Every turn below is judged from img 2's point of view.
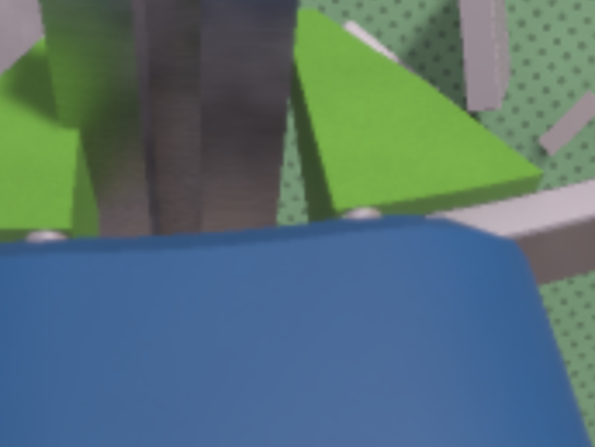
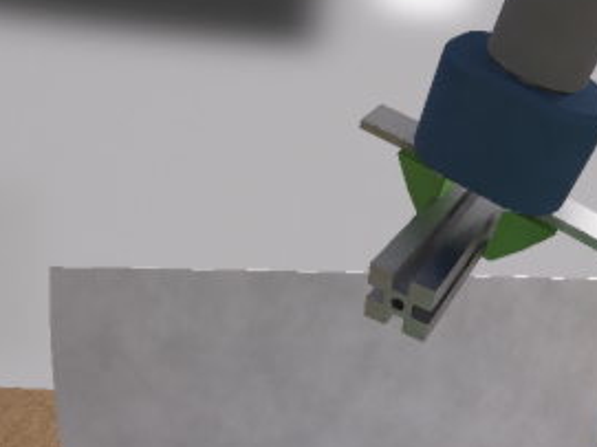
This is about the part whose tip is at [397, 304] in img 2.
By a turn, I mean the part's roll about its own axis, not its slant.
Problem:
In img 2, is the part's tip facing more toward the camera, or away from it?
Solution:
Toward

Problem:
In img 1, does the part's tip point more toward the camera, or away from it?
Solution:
Away

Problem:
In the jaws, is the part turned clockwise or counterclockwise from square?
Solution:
Counterclockwise
